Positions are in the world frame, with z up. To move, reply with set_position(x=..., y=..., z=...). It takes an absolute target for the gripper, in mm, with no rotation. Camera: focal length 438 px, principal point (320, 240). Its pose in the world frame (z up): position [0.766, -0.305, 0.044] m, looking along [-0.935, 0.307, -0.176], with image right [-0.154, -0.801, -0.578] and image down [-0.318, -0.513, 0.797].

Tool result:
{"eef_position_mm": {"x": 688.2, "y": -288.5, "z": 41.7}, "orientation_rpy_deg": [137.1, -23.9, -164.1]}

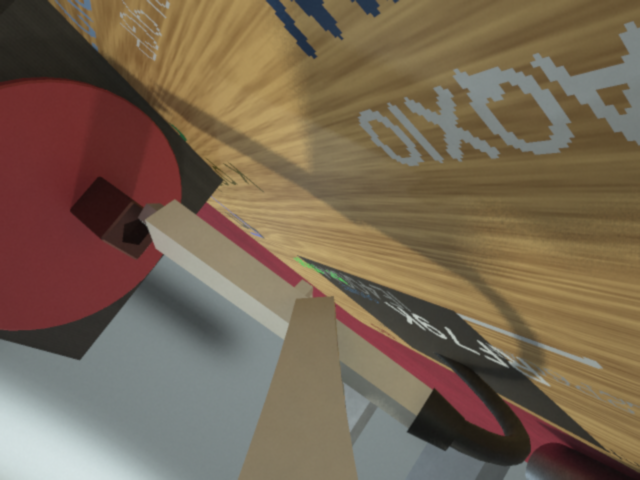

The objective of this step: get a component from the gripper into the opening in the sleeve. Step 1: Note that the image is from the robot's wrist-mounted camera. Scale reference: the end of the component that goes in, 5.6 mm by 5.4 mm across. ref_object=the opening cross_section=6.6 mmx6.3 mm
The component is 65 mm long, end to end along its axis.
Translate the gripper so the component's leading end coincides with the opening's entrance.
set_position(x=686.1, y=-287.2, z=46.6)
